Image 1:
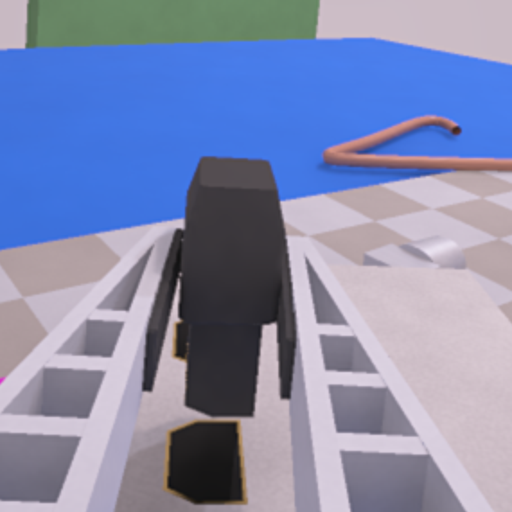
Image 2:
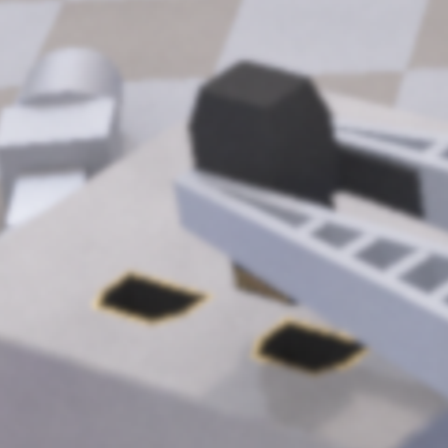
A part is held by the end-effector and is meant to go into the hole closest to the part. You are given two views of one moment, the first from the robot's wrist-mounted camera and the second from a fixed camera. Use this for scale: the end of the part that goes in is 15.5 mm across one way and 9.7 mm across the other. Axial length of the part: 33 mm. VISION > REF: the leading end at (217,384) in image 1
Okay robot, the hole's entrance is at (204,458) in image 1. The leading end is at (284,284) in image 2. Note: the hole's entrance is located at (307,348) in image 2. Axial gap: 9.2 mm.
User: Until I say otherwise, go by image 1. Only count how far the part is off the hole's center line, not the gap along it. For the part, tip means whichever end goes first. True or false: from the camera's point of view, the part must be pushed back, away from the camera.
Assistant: False
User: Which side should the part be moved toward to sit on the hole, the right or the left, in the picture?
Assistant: left
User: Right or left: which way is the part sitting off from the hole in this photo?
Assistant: right
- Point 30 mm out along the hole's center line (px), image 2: (280,167)
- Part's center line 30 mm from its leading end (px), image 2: (257,101)
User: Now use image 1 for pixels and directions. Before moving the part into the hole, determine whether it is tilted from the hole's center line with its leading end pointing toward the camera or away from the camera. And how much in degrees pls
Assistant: 0°
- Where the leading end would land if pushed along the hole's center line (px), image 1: (212,440)
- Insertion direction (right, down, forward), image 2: [0.13, 0.89, 0.43]
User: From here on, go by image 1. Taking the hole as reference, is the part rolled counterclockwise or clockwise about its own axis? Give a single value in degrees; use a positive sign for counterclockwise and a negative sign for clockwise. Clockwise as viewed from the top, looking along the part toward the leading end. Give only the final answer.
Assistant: 0
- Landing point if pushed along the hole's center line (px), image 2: (292,338)
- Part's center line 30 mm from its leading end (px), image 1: (235,191)
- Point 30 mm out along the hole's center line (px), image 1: (222,264)
